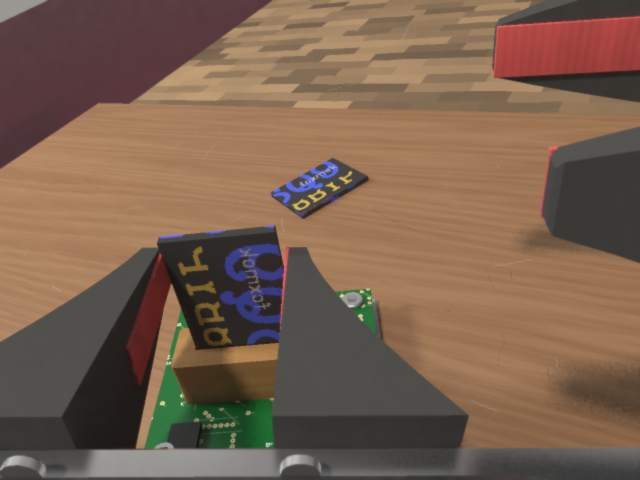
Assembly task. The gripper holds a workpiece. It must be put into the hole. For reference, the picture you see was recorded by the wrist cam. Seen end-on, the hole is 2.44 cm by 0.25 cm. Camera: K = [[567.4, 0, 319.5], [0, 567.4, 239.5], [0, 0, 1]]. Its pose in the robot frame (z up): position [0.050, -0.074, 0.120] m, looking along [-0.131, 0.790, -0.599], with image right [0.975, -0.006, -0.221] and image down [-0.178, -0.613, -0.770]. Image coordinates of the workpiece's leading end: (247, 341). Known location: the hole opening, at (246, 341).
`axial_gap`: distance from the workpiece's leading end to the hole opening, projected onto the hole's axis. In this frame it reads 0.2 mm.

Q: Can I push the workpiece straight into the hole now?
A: Yes. It's lined up and straight, so push it straight in.
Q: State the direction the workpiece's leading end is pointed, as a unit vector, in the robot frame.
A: [-0.11, 0.00, -0.99]
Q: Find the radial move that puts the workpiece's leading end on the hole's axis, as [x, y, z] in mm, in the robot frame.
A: [-0.2, 0.1, 0.0]
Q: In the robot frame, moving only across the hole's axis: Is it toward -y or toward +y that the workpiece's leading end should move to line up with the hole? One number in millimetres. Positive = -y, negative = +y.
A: 0
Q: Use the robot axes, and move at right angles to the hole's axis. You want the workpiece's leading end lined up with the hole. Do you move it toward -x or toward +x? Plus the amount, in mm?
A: 0 mm
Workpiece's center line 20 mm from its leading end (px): (228, 278)
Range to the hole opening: 13.7 cm
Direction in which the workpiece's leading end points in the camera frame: [0.12, 0.78, 0.61]
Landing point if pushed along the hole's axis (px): (247, 341)
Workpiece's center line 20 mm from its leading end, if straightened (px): (228, 278)
